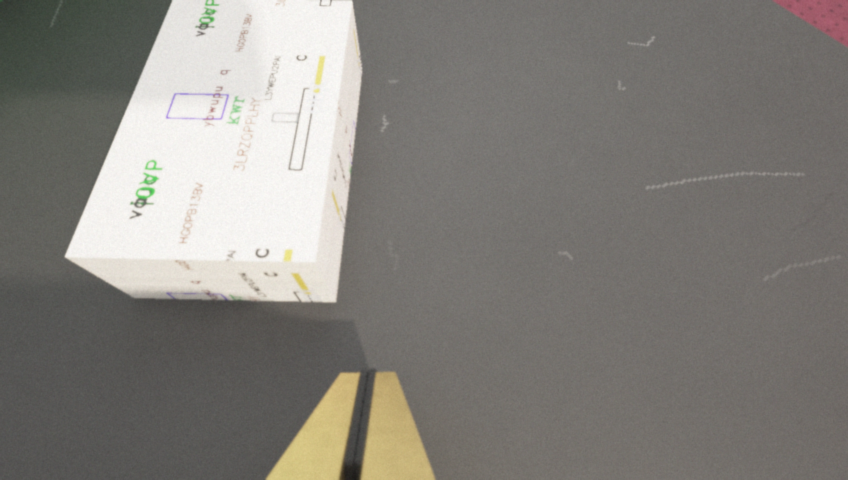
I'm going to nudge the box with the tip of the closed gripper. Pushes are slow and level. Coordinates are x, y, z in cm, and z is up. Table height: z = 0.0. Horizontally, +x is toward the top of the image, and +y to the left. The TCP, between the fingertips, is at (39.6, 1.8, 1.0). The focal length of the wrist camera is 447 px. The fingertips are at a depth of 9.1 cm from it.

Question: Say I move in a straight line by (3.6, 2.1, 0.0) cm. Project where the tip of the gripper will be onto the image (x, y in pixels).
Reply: (292, 235)

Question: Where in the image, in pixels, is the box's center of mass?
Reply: (249, 140)

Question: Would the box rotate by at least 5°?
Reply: No.

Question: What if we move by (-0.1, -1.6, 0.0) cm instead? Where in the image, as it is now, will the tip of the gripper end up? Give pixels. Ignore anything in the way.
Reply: (446, 397)
